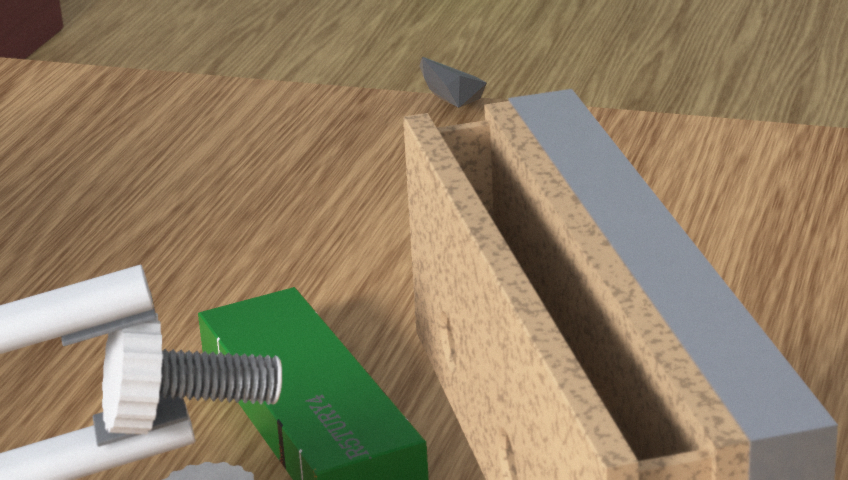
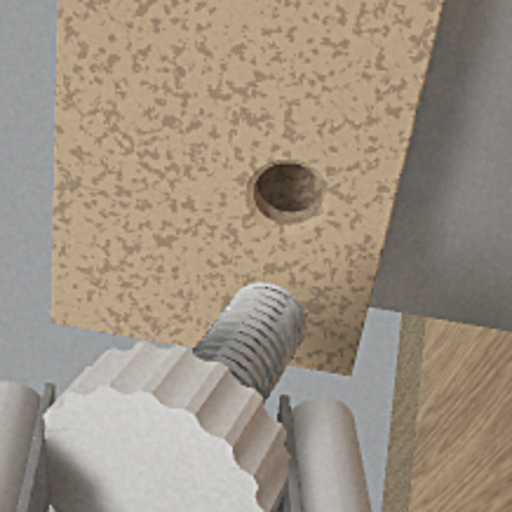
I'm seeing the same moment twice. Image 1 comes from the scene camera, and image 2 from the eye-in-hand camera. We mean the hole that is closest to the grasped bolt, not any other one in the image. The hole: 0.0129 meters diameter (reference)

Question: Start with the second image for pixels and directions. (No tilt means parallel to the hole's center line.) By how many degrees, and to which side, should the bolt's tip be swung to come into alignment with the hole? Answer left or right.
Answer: 15 degrees, left
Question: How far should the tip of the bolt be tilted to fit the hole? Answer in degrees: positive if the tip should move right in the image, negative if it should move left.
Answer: -15°
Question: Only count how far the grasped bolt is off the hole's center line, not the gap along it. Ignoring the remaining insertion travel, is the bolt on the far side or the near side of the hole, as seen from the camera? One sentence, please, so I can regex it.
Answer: It is on the near side.
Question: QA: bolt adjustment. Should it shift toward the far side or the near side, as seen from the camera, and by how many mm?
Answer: Far side, 4 mm
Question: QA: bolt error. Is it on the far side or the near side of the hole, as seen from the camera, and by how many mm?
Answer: Near side, 4 mm
